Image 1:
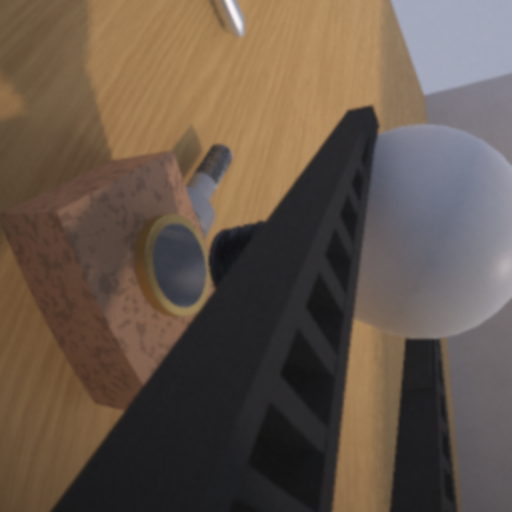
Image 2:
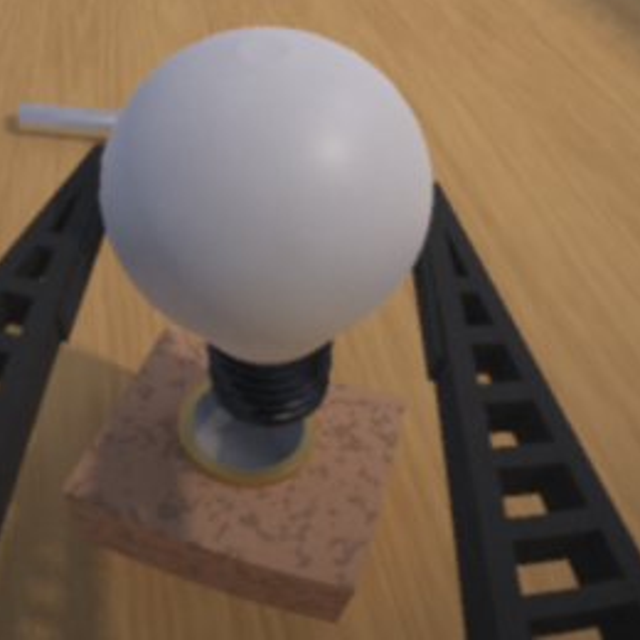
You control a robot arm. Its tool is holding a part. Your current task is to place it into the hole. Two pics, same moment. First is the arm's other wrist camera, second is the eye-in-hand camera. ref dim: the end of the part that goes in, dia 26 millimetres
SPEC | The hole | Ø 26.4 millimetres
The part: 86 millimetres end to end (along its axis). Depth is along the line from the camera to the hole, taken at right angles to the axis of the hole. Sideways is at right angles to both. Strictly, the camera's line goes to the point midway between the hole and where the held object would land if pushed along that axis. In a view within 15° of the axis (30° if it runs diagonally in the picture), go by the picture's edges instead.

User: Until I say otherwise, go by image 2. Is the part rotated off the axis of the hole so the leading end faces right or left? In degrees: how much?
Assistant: 5° right
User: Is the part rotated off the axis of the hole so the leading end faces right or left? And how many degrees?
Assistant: 5° right
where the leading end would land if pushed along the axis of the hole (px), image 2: [264, 421]
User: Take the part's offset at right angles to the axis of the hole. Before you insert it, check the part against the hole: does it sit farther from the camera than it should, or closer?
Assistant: Farther
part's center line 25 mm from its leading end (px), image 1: [307, 257]
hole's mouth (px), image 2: [247, 422]
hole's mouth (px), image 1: [181, 265]
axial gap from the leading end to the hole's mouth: 17.1 mm
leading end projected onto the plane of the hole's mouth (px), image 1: [188, 272]
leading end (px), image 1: [233, 269]
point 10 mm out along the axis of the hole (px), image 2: [250, 401]
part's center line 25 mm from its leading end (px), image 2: [268, 314]
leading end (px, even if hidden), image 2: [270, 383]
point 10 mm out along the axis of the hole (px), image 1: [207, 264]
